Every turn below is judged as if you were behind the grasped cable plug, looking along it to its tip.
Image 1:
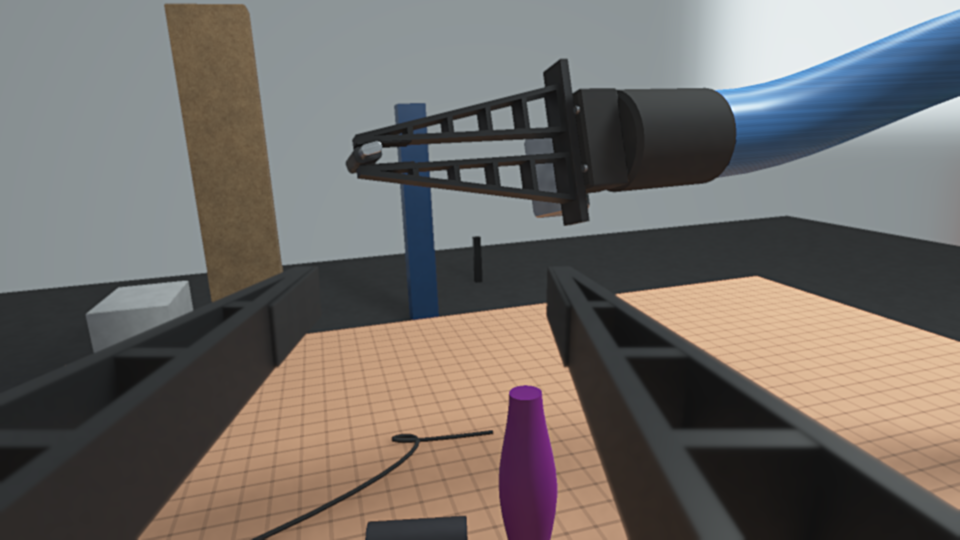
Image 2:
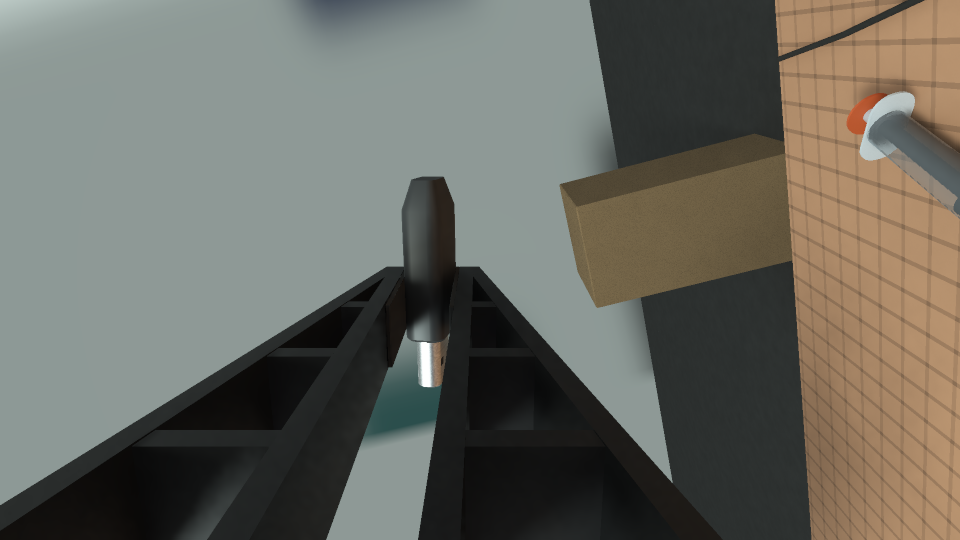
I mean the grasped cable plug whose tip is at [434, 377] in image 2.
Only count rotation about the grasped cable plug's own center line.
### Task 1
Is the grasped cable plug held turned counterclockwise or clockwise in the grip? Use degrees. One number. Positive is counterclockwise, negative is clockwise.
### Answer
-12.6
